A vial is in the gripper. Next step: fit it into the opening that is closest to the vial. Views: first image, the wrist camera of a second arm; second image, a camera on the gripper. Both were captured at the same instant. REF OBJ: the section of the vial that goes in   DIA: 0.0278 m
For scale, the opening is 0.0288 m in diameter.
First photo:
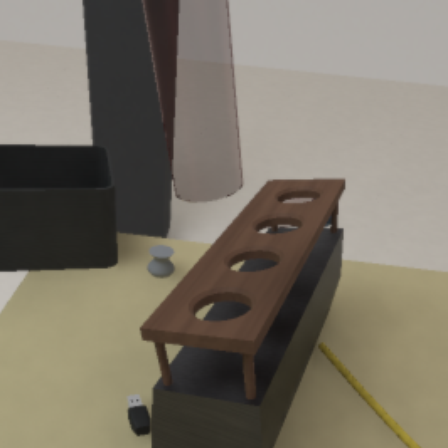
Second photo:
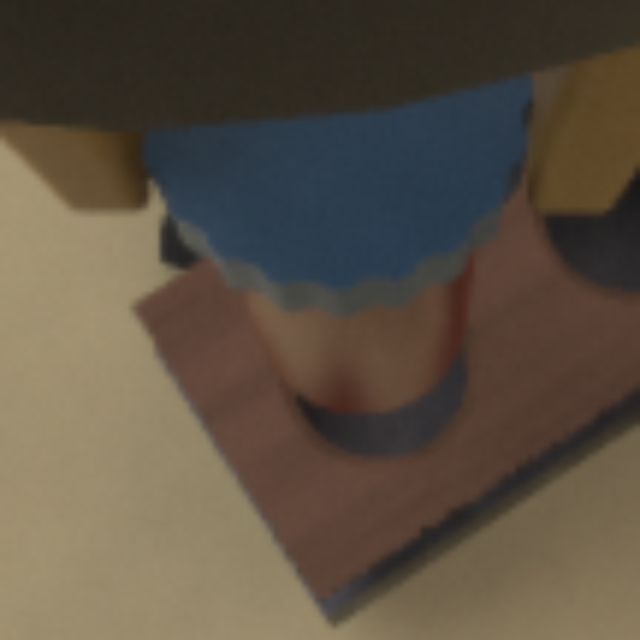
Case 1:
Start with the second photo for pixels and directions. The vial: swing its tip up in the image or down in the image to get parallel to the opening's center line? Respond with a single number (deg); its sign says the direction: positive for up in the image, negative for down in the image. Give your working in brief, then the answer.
Tip at (362, 310)
50 mm back along its center line: (348, 200)
If it were straight, that would be at (353, 202)
The difference has a component of 2.4 px up in the image
At about 9.31 px/mm, that's 2.4 / 9.31 = 0.3 mm
Its tail end leans asin(0.3 / 50) = 0° that way
Answer: 0
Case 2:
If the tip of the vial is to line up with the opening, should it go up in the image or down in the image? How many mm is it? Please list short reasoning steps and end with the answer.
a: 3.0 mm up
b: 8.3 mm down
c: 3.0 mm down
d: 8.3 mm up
Tip at (362, 310), opening at (379, 367)
Gap along the axis ≈ 53.6 mm
Pushed straight in, it lands at (368, 385)
Its miss has a component of 18.6 px down in the image
Scale that way ≈ 6.15 px/mm
Offset = 18.6 / 6.15 = 3.0 mm
Answer: a
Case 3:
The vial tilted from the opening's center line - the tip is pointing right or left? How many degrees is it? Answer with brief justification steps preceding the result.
Tip at (362, 310)
50 mm back along its center line: (348, 200)
If it were straight, that would be at (353, 202)
The difference has a component of 5.6 px left
At about 9.6 px/mm, that's 5.6 / 9.6 = 0.6 mm
Its tail end leans asin(0.6 / 50) = 1° that way, so its tip points right
Answer: 1° right
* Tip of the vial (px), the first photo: (209, 191)
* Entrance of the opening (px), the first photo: (221, 303)
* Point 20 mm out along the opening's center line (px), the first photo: (217, 264)
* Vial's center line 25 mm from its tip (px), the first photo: (200, 122)
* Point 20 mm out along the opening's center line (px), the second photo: (378, 341)
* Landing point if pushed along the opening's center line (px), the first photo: (222, 306)
